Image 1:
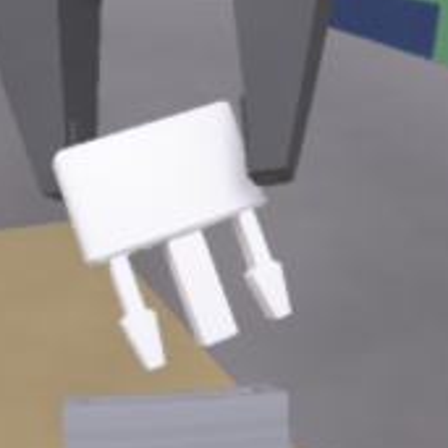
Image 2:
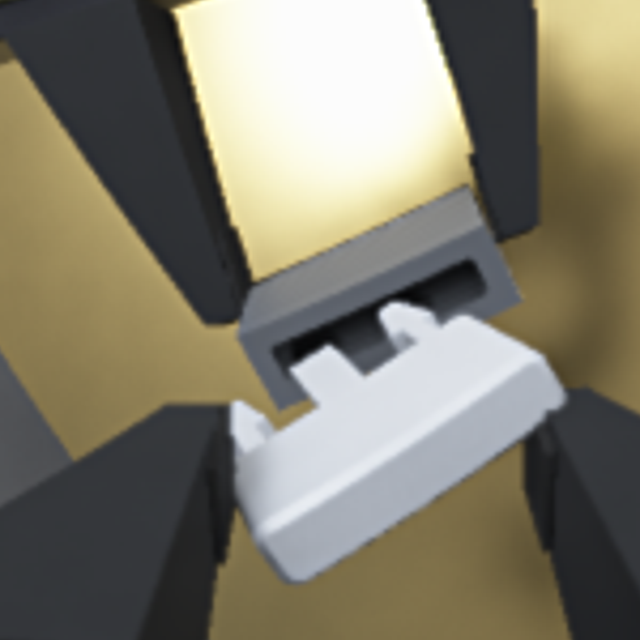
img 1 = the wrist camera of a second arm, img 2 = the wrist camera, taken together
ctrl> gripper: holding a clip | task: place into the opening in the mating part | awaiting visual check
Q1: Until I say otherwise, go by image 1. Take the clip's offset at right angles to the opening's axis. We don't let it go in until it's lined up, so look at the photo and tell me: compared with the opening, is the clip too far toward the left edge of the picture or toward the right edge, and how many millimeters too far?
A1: Toward the right edge, 9.1 mm
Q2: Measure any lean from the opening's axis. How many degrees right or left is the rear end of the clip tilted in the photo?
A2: 17° left.
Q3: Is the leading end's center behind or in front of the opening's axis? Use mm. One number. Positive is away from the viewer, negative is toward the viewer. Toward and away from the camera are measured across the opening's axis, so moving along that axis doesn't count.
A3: 1.5
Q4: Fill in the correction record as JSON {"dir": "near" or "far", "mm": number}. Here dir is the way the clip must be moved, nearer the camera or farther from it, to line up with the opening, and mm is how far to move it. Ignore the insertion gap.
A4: {"dir": "near", "mm": 1.5}
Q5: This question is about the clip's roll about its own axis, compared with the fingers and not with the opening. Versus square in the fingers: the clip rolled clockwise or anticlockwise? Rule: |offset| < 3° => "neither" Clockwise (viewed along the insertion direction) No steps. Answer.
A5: anticlockwise
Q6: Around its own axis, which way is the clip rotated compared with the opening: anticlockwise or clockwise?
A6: anticlockwise
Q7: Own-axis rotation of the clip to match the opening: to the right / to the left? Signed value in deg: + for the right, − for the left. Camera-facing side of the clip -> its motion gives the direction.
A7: -4
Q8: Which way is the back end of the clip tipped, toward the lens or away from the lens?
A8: Toward the lens
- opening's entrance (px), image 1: [171, 396]
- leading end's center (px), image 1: [218, 340]
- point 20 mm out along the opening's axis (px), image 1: [167, 290]
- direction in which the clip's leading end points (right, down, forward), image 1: [0.34, 0.92, -0.20]
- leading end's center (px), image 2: [320, 373]
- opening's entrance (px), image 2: [379, 322]
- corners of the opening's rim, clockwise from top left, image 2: [268, 347], [472, 255], [491, 292], [288, 383]
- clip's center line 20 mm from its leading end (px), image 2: [358, 413]
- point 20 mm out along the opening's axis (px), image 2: [382, 376]
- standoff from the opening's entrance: 10.0 mm
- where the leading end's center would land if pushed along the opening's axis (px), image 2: [322, 346]
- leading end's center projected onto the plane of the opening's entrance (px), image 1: [220, 392]
